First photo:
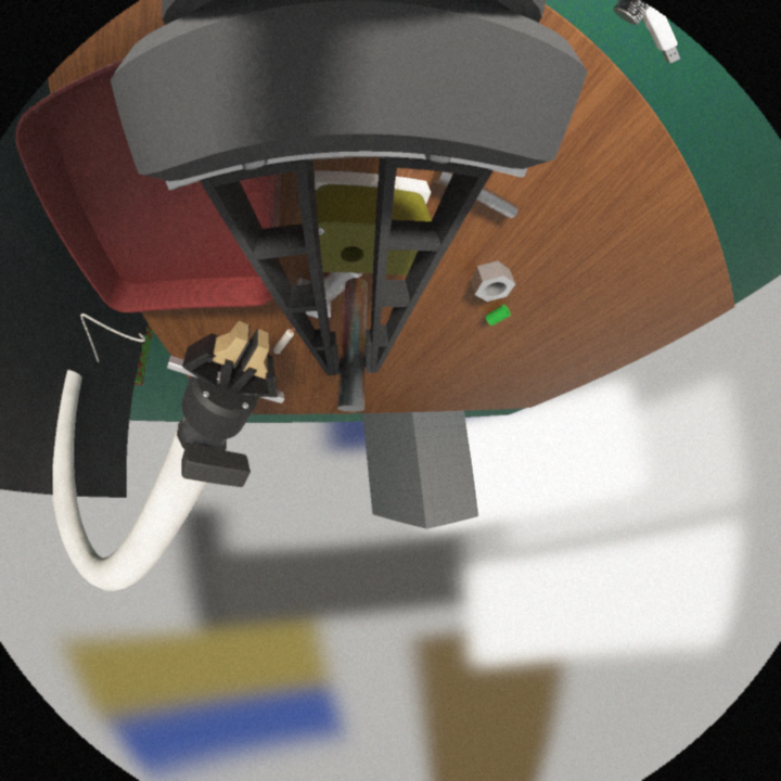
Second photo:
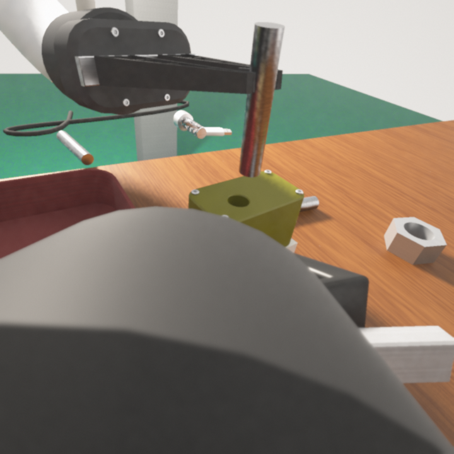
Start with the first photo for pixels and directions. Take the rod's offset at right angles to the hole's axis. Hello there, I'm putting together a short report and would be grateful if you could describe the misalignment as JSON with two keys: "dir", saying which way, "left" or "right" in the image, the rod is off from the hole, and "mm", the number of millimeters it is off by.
{"dir": "right", "mm": 1.9}
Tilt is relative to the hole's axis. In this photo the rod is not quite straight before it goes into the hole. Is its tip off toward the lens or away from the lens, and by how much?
Toward the lens, 2°
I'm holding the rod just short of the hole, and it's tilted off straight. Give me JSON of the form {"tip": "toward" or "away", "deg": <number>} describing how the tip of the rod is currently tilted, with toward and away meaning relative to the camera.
{"tip": "toward", "deg": 2}
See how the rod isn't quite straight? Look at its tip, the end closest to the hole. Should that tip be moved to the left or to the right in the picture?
Left
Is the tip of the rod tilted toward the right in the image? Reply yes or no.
yes
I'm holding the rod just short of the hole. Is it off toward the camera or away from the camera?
It's off away from the camera.
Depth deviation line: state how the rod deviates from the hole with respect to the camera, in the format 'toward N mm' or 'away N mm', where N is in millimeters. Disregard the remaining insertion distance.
away 3.4 mm
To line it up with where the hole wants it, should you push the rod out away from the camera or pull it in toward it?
Pull in
